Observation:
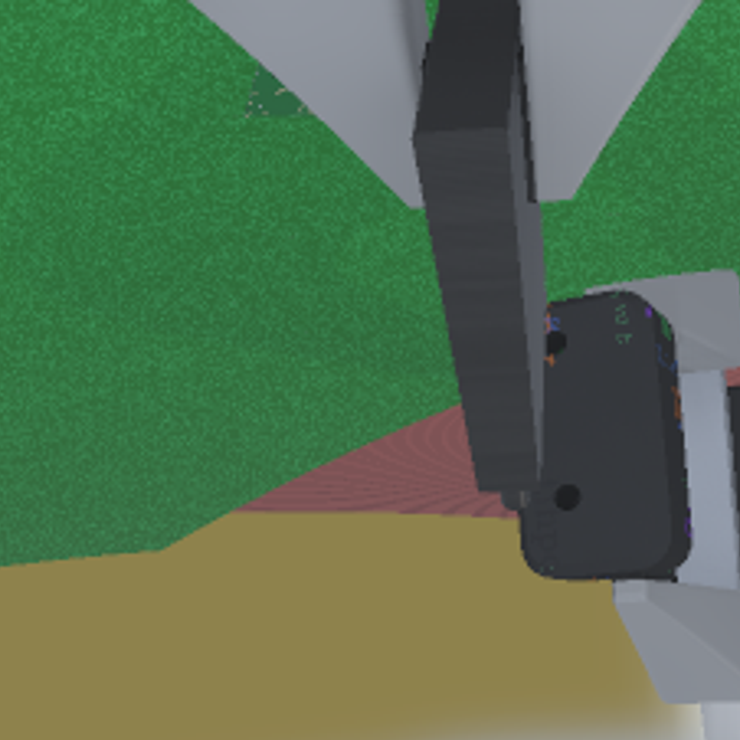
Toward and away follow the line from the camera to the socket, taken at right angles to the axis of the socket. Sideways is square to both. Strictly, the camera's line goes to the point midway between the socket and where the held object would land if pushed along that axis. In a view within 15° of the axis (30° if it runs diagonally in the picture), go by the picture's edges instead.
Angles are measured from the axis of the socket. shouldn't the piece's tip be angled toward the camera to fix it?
yes

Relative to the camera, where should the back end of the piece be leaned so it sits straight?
Away from the camera

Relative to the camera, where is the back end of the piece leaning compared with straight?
Toward the camera

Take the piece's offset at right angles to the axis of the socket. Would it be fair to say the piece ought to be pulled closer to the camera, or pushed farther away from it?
pushed

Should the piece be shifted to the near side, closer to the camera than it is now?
No

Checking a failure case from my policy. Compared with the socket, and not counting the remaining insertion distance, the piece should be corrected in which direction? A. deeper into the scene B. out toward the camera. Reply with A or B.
A

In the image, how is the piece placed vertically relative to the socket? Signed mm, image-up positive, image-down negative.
-4.3 mm

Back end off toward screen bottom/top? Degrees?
Toward screen top, 33°

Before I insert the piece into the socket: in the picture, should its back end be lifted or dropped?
Dropped

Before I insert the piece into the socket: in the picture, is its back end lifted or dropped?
Lifted
